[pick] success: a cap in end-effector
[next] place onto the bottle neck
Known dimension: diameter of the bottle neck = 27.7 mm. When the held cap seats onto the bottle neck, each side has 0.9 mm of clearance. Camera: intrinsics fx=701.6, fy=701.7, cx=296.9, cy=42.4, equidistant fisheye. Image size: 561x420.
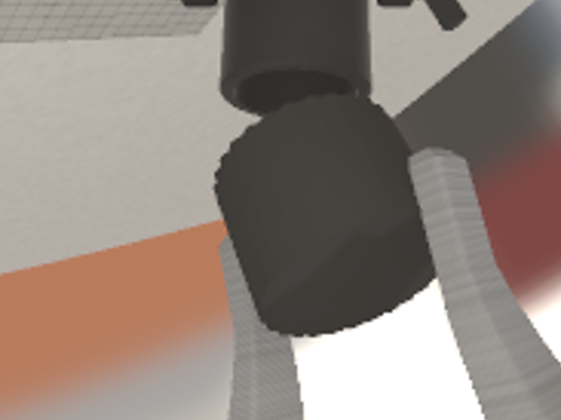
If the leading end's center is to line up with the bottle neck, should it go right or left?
Left
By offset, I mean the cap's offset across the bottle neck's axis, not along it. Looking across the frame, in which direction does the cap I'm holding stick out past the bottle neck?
To the right.
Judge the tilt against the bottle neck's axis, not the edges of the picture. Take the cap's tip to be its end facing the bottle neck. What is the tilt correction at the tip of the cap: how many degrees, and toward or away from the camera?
23.4° toward the camera
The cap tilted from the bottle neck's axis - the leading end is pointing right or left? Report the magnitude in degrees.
20.2° left
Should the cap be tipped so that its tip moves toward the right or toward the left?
Its tip should move toward the right.
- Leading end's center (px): (306, 164)
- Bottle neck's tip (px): (295, 95)
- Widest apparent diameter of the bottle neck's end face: 146 px
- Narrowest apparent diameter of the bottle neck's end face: 55 px
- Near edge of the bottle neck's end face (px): (295, 64)
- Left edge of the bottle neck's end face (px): (222, 94)
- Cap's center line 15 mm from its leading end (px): (338, 231)
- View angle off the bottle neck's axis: 68.1°
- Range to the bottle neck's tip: 12.7 cm
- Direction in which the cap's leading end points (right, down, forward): [-0.34, -0.61, 0.72]
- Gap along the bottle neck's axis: 13.1 mm
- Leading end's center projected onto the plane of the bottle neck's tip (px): (307, 95)
